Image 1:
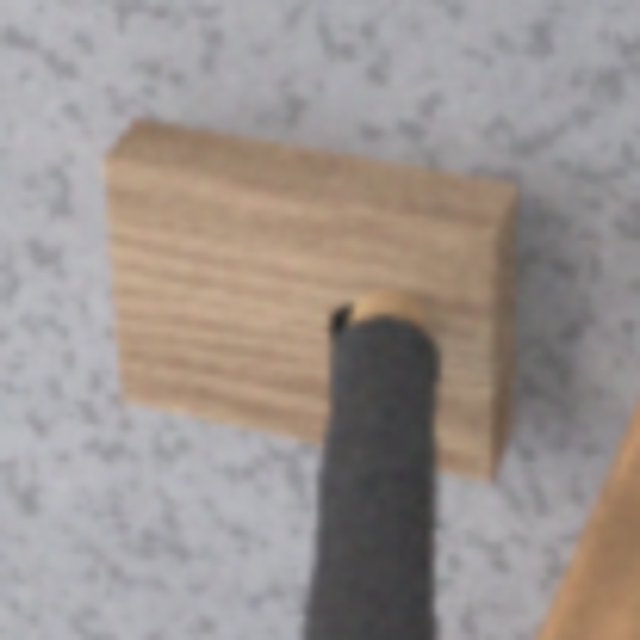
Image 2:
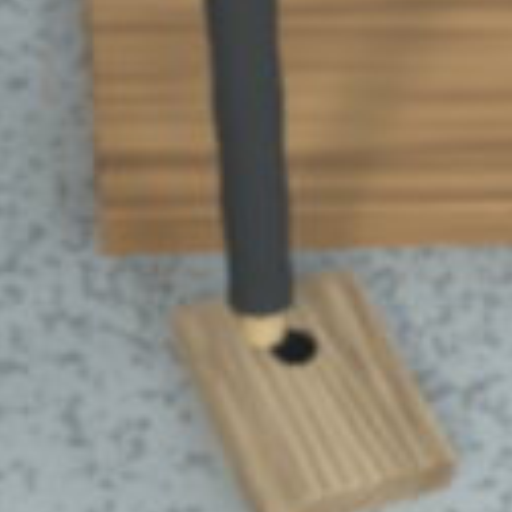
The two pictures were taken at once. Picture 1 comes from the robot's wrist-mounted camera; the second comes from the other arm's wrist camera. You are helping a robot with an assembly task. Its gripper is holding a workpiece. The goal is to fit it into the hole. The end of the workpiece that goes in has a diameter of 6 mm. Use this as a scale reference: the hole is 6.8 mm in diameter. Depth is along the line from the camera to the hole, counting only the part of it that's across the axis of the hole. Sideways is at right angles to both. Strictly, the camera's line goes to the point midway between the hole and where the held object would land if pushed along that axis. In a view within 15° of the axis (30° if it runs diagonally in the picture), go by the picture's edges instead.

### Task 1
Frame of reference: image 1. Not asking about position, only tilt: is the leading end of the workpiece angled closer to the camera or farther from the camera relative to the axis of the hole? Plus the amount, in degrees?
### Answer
7° farther
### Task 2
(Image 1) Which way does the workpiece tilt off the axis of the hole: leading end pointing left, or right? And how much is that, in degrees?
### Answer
14° left
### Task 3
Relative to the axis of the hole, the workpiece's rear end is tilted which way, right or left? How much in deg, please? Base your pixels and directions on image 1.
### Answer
14° right
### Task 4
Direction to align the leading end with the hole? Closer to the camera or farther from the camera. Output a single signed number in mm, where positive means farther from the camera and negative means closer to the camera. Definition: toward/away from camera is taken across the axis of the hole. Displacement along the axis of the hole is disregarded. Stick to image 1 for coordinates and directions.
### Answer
4.2
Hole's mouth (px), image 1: (364, 335)
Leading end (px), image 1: (387, 315)
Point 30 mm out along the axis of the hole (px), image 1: (235, 588)
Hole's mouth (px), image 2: (293, 346)
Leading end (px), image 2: (263, 334)
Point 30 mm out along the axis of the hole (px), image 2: (312, 193)
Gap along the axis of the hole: 1.1 mm
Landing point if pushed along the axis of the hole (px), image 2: (263, 339)
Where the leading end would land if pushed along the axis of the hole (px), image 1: (391, 308)
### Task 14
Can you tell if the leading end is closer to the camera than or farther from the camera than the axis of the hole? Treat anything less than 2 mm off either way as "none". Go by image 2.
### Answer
none
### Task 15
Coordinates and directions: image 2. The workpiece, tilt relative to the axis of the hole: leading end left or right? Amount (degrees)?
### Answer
8° right
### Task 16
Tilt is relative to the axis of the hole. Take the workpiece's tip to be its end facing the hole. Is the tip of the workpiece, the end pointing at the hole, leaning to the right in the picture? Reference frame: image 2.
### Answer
Yes
